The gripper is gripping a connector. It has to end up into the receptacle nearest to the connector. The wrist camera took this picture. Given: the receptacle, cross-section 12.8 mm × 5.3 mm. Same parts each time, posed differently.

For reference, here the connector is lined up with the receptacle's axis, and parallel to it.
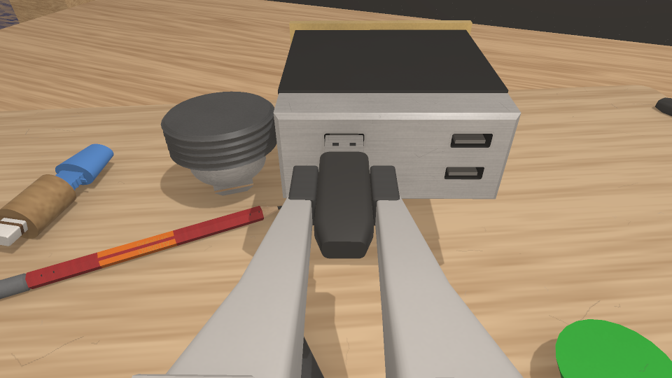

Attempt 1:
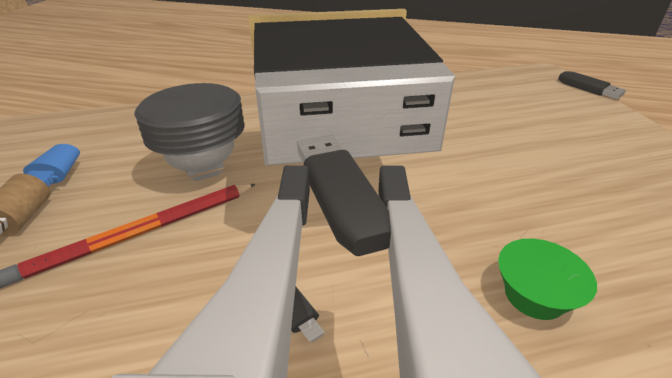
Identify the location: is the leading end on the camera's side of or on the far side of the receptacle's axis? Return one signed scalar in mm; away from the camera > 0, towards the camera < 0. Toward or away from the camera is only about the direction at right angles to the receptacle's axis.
-4

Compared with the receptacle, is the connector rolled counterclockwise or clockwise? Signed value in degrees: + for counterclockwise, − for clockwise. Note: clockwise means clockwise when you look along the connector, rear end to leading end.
1

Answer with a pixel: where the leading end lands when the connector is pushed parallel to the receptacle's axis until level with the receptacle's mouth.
(306, 100)

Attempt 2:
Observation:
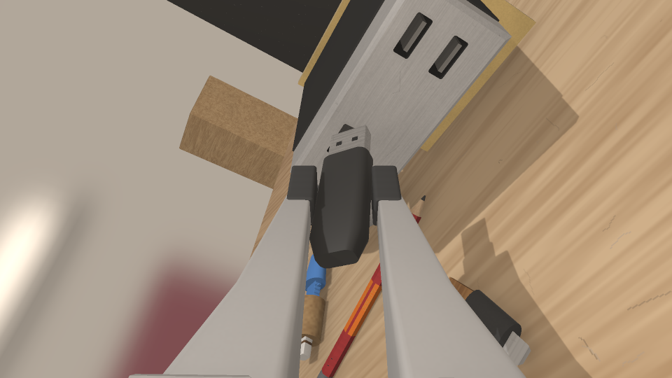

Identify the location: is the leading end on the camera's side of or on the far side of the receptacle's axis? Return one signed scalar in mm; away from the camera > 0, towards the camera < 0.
-7

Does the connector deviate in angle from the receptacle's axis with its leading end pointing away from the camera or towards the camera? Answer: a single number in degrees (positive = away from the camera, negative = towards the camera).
-7

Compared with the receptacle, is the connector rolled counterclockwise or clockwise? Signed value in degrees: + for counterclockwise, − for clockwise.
-36

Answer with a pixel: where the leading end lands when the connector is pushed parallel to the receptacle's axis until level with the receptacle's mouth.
(351, 123)

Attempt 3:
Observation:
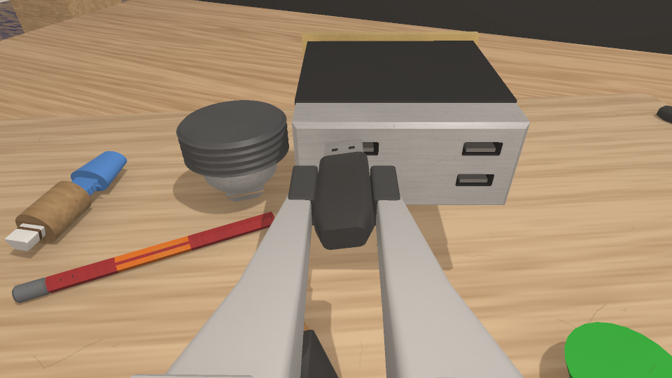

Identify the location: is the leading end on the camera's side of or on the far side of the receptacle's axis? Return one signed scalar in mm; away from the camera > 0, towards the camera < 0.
-3

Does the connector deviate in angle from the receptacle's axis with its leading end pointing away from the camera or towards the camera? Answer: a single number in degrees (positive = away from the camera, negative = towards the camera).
6

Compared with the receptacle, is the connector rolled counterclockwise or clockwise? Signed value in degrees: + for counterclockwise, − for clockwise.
9

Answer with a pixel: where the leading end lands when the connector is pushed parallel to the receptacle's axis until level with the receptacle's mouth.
(344, 142)

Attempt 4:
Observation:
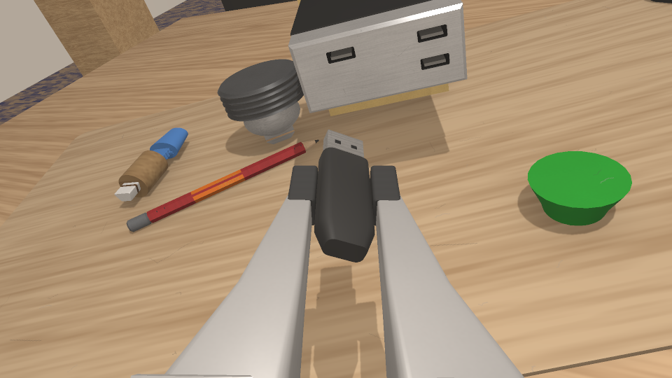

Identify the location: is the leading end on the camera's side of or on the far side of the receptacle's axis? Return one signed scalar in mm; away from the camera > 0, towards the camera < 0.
2

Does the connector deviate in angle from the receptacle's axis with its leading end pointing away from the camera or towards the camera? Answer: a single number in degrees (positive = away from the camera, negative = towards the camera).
0

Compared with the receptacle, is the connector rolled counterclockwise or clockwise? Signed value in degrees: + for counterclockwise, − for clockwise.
-35

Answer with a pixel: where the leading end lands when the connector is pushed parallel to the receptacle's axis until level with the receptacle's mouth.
(343, 58)

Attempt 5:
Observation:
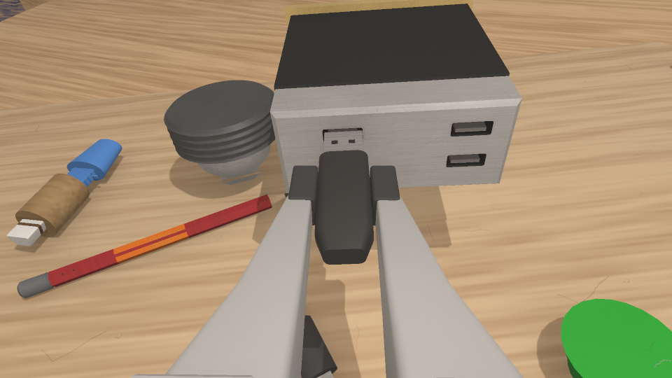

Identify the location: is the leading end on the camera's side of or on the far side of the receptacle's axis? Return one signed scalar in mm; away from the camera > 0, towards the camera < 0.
0

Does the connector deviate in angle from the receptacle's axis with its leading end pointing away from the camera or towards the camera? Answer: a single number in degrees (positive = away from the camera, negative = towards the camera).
0

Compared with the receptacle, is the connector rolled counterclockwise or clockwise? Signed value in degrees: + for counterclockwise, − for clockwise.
0

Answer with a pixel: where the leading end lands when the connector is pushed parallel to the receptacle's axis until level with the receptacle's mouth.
(343, 135)
